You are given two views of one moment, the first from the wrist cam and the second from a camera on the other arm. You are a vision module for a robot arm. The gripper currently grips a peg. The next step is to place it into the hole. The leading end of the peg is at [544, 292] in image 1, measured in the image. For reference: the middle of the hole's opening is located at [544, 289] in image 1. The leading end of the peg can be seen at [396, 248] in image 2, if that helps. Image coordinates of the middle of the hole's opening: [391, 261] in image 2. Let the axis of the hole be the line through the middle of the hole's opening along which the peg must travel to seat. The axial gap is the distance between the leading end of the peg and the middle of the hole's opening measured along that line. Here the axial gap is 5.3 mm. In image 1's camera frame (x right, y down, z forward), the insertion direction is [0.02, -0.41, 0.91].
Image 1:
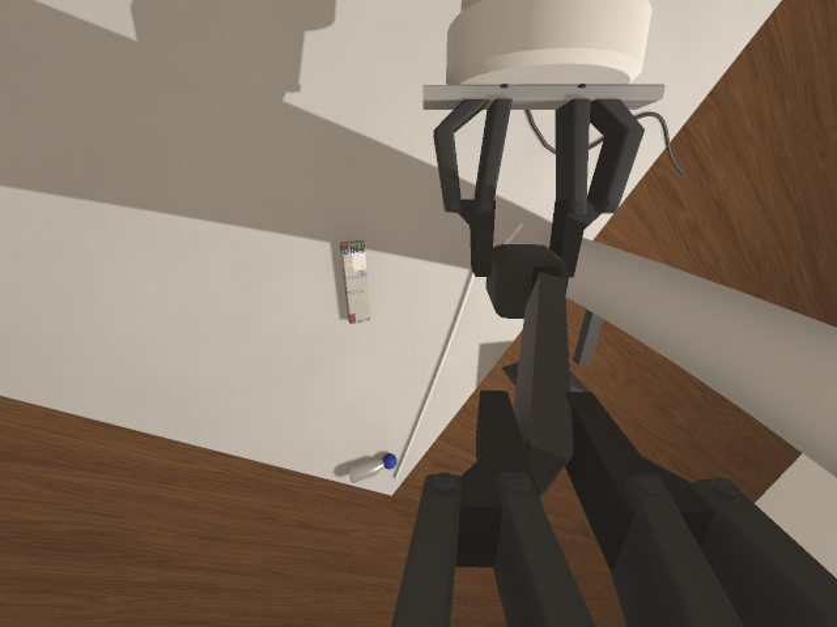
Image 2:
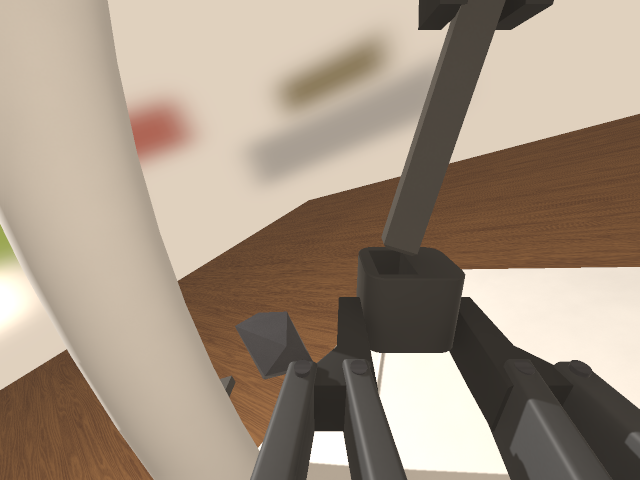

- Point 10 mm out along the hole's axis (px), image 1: [550, 297]
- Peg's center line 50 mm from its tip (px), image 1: [541, 359]
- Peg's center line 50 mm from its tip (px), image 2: [443, 106]
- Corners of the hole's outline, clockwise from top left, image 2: [368, 250], [400, 250], [418, 274], [379, 274]
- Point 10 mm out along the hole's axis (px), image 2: [393, 235]
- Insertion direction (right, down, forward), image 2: [0.00, 0.95, 0.32]
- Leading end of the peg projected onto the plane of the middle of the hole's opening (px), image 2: [395, 261]
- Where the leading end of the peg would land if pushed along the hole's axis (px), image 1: [541, 288]
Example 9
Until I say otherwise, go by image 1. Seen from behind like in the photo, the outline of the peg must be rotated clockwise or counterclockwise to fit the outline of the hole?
counterclockwise
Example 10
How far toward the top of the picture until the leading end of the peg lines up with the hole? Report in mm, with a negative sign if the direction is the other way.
-0.3
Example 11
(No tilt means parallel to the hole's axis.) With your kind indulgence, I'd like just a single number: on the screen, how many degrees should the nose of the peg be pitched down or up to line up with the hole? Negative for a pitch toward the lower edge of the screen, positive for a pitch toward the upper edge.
-9°
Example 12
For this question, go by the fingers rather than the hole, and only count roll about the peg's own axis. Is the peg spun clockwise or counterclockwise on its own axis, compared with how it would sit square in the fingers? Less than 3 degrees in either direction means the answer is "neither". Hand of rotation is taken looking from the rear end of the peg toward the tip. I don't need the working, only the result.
Clockwise
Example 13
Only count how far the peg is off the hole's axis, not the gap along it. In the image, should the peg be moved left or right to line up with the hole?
Right
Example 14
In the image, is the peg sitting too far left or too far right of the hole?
Left
